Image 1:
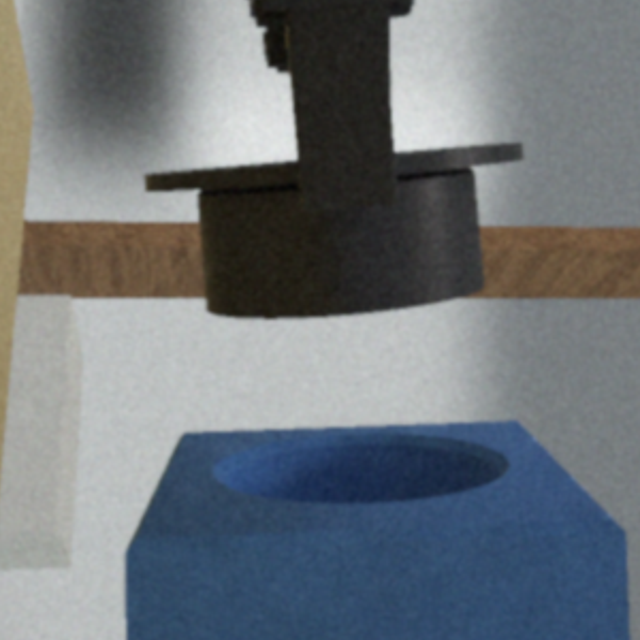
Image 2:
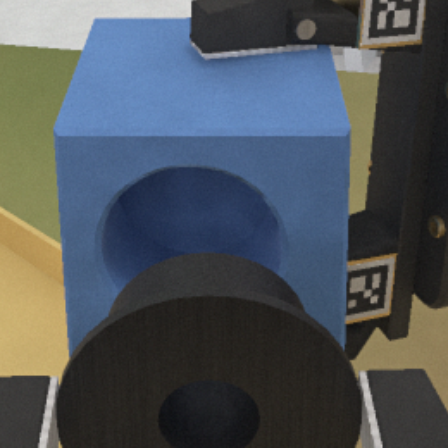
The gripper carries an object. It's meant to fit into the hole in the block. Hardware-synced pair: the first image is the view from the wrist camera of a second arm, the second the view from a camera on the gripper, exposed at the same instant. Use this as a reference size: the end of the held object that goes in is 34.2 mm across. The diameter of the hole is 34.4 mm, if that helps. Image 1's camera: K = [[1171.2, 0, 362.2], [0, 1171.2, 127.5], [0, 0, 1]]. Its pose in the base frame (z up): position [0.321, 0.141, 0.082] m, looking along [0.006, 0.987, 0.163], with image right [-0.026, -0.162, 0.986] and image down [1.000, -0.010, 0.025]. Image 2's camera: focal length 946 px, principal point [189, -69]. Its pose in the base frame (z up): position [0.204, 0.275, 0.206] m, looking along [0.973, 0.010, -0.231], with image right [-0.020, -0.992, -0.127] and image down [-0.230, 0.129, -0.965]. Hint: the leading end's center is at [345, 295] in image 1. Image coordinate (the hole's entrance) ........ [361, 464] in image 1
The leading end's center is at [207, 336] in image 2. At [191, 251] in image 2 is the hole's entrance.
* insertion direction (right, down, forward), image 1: [0.02, 1.00, -0.05]
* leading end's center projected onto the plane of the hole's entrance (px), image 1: [349, 471]
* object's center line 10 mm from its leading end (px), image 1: [338, 214]
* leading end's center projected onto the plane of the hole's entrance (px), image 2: [209, 259]
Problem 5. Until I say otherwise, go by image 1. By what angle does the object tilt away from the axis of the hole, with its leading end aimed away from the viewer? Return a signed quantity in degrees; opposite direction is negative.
2
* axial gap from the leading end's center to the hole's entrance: 21.3 mm
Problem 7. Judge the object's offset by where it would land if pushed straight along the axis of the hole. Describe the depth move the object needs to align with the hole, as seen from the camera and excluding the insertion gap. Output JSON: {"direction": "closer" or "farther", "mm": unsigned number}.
{"direction": "farther", "mm": 3.5}
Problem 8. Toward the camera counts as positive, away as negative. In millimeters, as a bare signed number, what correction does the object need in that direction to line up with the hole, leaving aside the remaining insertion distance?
-3.5
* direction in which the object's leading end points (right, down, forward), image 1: [0.08, 1.00, -0.01]
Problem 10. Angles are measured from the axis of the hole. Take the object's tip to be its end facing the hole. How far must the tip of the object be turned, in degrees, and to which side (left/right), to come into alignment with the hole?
4 degrees, left
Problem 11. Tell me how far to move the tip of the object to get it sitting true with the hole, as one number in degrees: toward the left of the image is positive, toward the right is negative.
4°
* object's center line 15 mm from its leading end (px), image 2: [208, 409]
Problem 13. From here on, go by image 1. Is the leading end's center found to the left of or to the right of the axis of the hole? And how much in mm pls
left, 1.6 mm
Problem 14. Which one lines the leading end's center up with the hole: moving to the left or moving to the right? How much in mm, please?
right, 1.6 mm
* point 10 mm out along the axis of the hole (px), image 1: [359, 383]
